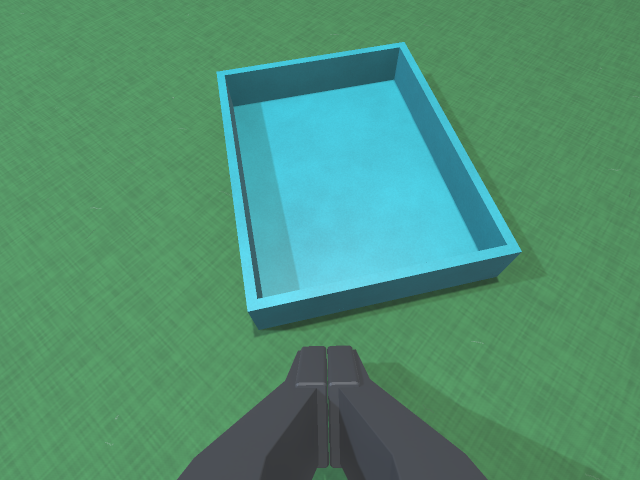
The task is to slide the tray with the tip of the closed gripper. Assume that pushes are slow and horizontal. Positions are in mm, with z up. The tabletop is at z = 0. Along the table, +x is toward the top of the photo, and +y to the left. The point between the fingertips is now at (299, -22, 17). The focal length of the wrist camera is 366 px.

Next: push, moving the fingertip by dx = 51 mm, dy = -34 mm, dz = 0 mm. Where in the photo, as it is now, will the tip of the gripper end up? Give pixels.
(411, 247)

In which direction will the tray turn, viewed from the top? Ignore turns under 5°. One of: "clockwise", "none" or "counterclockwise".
counterclockwise

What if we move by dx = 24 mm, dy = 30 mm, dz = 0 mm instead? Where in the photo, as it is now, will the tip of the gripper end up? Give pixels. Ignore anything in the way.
(246, 310)

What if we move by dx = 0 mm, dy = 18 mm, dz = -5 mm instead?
(275, 381)

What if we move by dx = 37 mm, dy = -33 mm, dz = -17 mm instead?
(404, 292)

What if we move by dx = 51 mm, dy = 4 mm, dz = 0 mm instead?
(317, 247)

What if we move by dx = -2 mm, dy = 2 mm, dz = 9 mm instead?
(320, 382)
